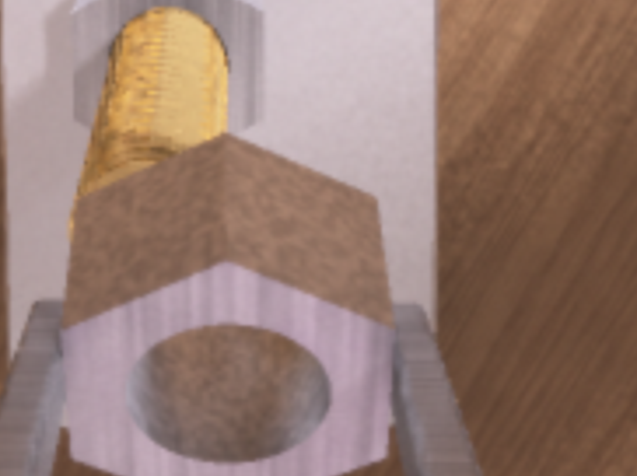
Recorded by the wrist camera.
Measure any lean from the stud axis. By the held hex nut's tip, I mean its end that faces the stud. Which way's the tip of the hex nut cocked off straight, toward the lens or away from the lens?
Toward

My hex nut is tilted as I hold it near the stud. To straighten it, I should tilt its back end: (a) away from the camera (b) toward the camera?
b

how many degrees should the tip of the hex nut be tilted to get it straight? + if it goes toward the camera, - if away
-21°

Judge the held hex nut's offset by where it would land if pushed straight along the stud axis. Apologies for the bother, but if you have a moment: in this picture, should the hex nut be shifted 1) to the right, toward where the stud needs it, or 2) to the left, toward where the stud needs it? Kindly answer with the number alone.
2

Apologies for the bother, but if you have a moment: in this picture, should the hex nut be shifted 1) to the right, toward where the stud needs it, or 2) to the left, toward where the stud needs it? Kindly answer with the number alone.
2

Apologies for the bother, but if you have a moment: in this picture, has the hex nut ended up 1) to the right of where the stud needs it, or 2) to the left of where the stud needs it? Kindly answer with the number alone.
1

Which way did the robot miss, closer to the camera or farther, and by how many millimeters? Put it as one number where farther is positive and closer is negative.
-7.6 mm

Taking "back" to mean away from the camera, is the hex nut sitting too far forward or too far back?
too far forward
